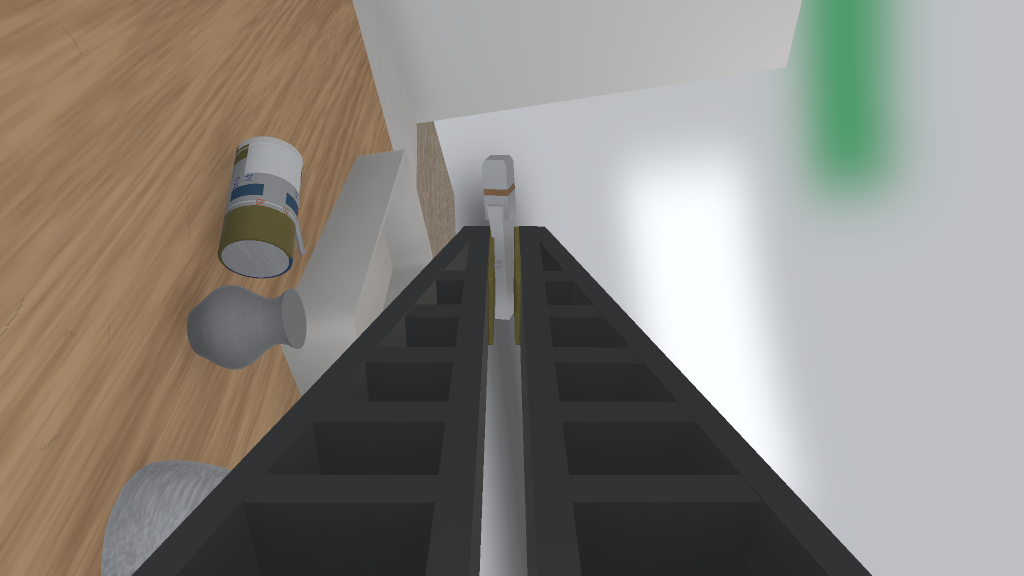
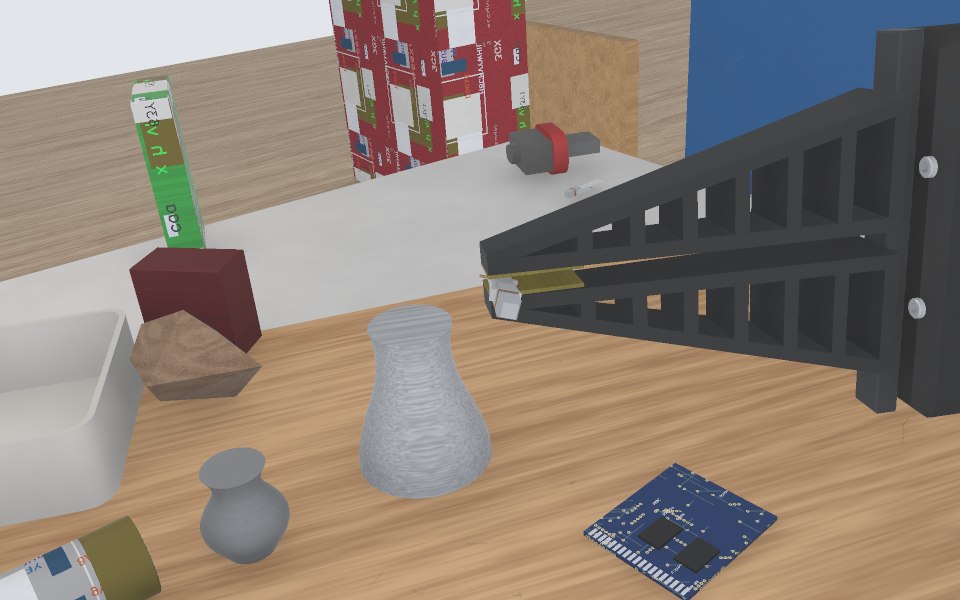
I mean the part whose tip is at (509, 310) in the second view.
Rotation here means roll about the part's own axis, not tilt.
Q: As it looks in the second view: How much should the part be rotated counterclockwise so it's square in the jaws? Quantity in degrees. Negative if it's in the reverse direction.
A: +17
